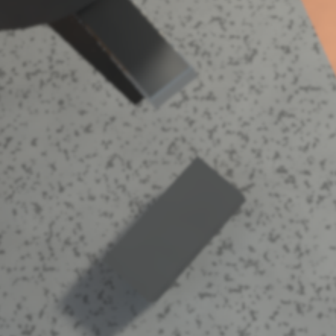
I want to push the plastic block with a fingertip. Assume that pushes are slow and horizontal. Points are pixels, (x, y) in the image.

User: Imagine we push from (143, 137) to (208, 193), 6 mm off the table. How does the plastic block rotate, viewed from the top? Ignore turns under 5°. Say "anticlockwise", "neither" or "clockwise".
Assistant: clockwise
